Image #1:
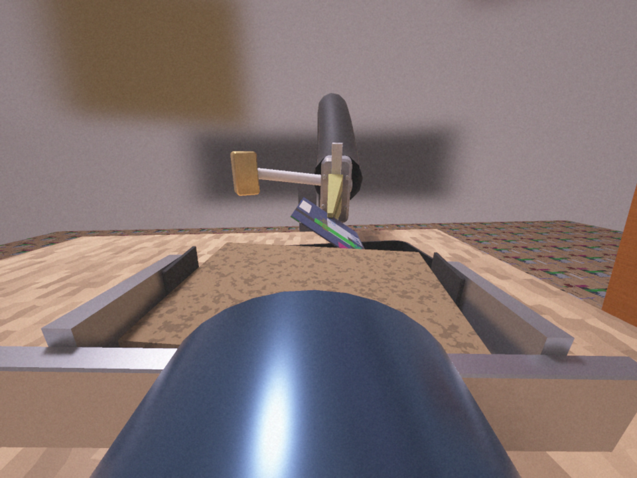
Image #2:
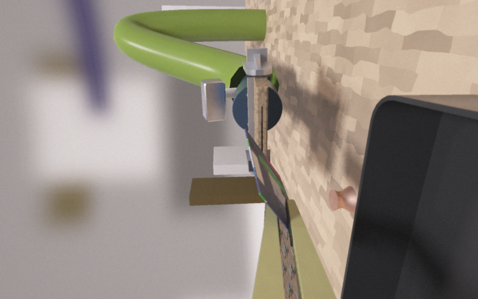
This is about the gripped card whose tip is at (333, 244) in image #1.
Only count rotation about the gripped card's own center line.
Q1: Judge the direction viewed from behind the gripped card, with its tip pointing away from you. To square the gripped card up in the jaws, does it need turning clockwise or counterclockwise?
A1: clockwise
